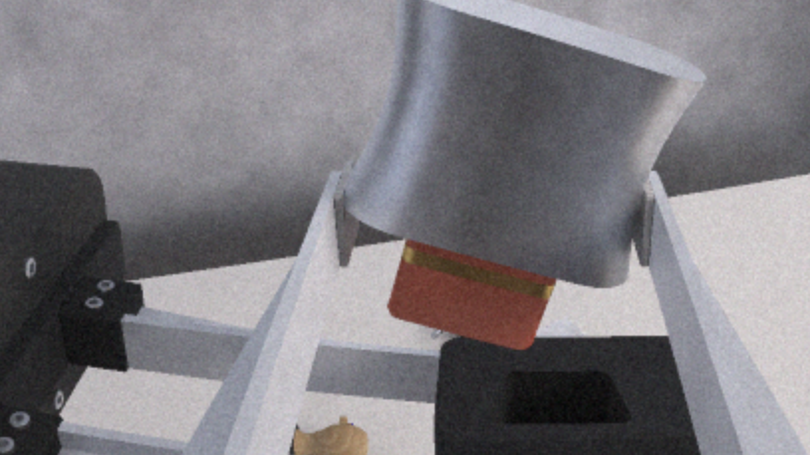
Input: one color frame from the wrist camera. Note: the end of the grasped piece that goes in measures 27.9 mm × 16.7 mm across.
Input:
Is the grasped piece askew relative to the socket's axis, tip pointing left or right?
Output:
left

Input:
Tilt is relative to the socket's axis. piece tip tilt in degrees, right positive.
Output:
-17

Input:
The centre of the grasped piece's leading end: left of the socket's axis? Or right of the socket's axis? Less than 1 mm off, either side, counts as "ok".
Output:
left

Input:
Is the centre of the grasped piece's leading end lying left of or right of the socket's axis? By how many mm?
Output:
left, 19.8 mm

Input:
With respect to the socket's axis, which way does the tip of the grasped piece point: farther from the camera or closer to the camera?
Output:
closer

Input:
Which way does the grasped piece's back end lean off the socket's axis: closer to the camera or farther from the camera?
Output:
farther
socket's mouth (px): (558, 396)
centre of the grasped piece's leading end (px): (459, 313)
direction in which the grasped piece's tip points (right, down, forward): [-0.29, 0.89, 0.35]
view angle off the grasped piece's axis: 61°
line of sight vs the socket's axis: 50°
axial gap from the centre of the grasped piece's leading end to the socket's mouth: 20.0 mm
